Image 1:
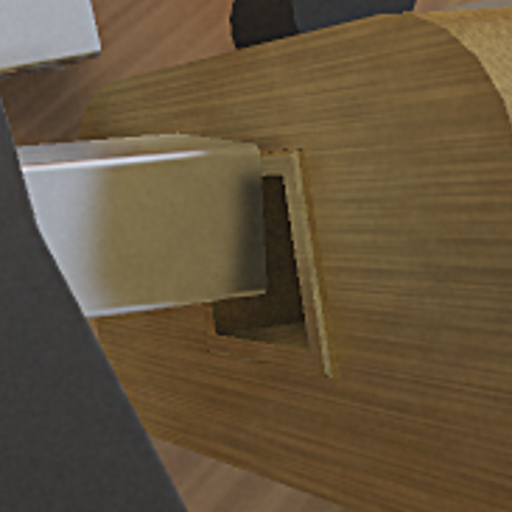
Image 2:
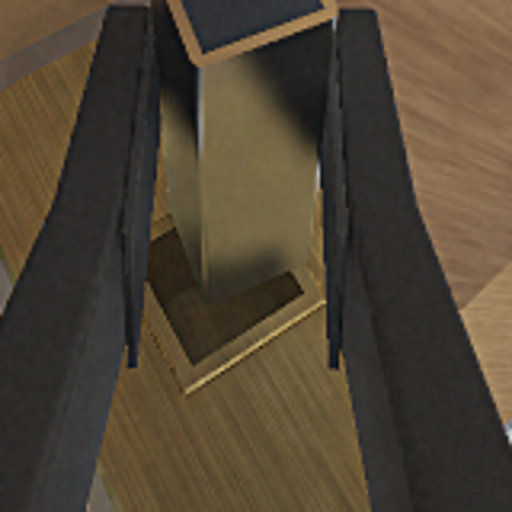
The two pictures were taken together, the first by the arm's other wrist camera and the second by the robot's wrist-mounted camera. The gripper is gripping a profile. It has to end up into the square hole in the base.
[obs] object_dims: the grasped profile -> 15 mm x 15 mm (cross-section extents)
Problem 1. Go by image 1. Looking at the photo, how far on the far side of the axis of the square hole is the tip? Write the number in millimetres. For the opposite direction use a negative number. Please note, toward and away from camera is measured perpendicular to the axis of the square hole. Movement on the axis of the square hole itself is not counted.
+2.8

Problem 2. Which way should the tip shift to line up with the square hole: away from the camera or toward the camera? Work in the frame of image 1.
toward

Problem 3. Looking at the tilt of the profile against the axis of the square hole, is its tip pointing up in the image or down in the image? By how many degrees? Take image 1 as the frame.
0 degrees

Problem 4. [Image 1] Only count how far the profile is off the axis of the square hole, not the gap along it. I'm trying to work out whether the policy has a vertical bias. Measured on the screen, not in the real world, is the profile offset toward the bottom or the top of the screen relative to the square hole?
Top

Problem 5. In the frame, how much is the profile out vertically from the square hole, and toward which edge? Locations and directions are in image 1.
5.3 mm, toward the top edge

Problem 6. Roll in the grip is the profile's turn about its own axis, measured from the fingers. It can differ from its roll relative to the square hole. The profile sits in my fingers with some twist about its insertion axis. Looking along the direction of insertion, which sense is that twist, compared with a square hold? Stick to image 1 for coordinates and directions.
Counterclockwise

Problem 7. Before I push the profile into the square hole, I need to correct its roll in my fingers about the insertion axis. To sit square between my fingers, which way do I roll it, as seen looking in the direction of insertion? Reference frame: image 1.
Clockwise

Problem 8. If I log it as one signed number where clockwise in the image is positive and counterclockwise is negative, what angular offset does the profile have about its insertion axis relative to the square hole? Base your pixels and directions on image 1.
9°

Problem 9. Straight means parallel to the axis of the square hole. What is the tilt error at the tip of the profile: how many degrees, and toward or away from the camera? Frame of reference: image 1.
5° away from the camera

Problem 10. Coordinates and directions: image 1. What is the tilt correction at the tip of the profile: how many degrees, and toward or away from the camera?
5° toward the camera

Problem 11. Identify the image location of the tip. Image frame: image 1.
(216, 209)

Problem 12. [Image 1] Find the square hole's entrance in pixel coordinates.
(247, 258)

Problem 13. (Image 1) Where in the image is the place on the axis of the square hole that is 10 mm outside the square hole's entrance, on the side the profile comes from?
(160, 269)

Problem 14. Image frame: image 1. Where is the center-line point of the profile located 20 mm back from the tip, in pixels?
(48, 228)

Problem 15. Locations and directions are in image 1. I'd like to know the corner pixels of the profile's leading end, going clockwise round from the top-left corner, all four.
(171, 132), (260, 144), (267, 296), (177, 267)

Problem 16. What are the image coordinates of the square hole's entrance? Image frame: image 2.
(217, 273)

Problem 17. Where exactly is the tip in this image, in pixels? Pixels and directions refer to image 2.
(238, 228)

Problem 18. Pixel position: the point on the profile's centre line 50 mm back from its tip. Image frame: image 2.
(239, 43)

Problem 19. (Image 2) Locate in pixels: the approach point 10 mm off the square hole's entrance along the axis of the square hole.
(213, 238)

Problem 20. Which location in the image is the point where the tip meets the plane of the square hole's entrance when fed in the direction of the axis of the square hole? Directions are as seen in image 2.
(238, 231)

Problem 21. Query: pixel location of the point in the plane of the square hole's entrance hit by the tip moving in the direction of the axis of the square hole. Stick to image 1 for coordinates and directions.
(223, 208)

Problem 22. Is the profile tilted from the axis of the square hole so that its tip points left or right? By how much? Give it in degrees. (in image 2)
left, 2 degrees
